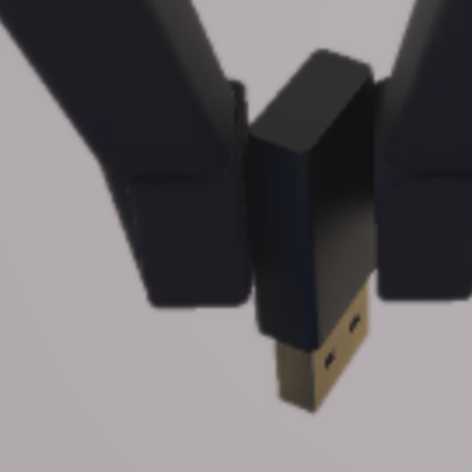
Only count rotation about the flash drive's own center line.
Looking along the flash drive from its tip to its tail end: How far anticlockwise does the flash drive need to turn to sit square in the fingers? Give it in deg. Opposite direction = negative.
-28.5
